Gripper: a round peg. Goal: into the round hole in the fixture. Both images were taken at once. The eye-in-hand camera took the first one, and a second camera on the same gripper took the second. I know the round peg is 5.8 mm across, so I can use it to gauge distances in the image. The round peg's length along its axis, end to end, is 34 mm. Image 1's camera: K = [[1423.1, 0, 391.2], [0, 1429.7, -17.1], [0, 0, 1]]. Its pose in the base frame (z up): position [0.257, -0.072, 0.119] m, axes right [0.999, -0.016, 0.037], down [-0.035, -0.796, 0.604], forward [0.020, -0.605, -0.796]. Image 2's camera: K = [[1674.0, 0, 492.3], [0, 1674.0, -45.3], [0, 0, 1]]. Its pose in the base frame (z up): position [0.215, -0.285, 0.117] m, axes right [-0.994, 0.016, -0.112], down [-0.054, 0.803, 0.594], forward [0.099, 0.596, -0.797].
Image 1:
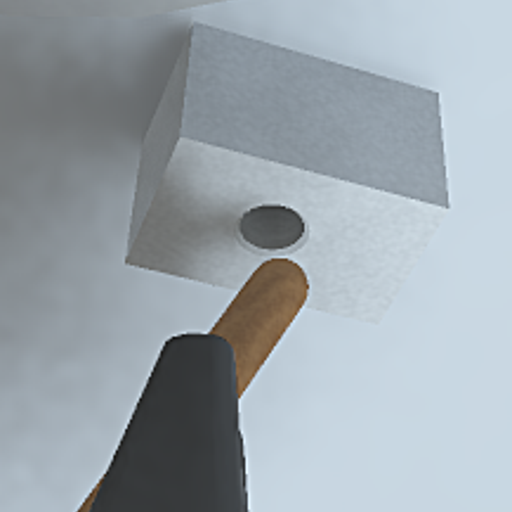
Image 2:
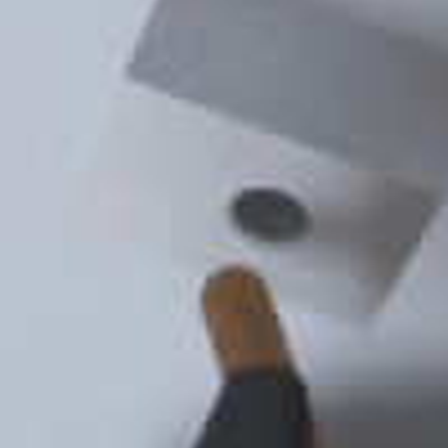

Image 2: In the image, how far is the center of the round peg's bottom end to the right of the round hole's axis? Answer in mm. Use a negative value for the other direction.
-1.9
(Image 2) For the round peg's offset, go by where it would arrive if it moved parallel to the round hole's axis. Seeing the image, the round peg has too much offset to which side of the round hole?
The left
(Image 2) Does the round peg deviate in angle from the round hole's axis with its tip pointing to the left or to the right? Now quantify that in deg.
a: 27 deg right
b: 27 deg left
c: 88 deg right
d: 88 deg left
b
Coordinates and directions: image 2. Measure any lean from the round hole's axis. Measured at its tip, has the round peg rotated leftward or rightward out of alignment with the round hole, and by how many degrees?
Leftward, 27°
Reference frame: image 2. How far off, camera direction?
1.5 mm too far from the camera.
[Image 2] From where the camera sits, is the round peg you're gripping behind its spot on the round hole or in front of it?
Behind
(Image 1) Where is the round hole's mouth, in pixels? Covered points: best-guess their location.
(272, 231)
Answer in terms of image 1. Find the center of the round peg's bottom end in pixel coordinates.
(292, 268)
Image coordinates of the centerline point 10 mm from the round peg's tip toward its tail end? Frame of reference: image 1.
(241, 340)
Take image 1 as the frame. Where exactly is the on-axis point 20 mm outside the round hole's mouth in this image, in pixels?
(265, 394)
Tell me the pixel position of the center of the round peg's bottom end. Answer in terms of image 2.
(226, 275)
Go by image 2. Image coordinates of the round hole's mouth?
(267, 219)
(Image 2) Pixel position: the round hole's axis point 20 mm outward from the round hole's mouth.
(210, 407)
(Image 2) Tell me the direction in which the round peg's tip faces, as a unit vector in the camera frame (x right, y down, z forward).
[-0.36, -0.59, 0.73]
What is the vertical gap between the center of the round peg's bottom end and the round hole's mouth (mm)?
5.9 mm
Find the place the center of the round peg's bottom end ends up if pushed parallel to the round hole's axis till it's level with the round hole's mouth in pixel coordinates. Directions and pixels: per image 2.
(242, 224)
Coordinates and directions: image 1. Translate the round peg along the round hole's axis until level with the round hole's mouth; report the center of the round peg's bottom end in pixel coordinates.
(293, 224)
